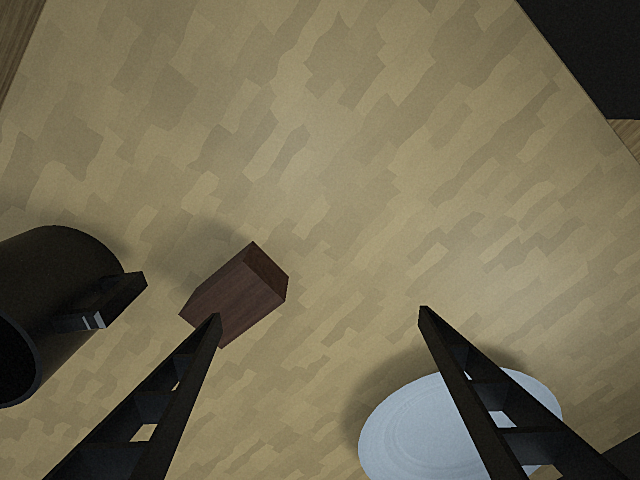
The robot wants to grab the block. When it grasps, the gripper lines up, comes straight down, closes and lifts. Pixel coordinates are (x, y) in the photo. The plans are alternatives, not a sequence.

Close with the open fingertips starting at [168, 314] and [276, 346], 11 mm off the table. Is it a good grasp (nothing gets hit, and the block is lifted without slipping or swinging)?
No

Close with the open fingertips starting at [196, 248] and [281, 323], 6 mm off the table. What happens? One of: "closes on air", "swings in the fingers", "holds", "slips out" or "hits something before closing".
holds

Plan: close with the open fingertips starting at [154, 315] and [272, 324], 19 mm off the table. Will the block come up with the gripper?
No.

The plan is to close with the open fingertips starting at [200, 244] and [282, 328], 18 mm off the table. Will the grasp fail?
No

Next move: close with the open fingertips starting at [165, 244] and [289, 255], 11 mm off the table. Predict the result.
It slips out as the fingers close.

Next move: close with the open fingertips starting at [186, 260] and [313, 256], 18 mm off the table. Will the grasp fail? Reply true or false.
true

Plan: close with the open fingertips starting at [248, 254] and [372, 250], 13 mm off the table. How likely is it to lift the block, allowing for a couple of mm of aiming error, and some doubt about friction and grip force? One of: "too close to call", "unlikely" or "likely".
unlikely

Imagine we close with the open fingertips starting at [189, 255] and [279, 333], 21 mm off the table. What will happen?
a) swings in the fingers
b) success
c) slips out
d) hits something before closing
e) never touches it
b

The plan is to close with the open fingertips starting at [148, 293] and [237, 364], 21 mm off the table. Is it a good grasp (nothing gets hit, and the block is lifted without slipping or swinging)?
No
